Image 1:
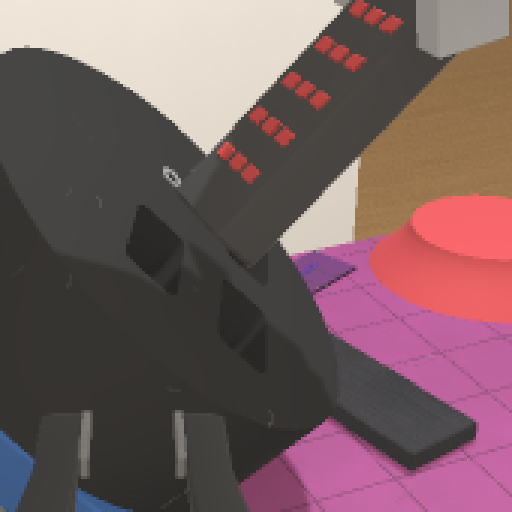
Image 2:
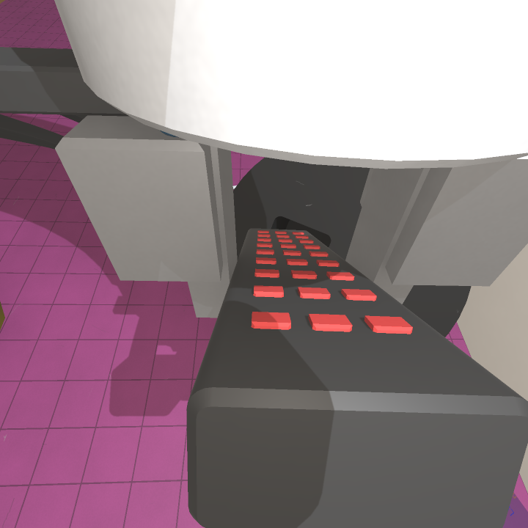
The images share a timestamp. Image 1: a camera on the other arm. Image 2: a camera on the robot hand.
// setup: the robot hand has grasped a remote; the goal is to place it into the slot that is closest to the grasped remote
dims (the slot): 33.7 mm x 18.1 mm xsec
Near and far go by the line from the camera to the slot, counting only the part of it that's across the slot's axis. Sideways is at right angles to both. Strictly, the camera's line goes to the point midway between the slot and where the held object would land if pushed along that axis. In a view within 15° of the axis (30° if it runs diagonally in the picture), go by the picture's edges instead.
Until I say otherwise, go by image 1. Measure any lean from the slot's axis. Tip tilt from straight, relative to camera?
17° toward the camera.
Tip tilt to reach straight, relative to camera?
17° away from the camera.
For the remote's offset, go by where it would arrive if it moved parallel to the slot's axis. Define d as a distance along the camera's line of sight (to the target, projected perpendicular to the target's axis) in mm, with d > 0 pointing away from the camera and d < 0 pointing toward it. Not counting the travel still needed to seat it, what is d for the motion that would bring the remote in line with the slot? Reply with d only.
5.3
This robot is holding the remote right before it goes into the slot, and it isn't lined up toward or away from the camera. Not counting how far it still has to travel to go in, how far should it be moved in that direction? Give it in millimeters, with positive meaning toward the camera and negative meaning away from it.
-5.3 mm
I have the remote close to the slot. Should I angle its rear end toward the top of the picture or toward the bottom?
Bottom
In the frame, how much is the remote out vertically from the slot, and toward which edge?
5.7 mm, toward the bottom edge
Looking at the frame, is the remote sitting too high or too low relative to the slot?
Too low
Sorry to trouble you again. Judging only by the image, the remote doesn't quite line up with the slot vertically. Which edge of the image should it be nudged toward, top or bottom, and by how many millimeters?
Top, 5.7 mm
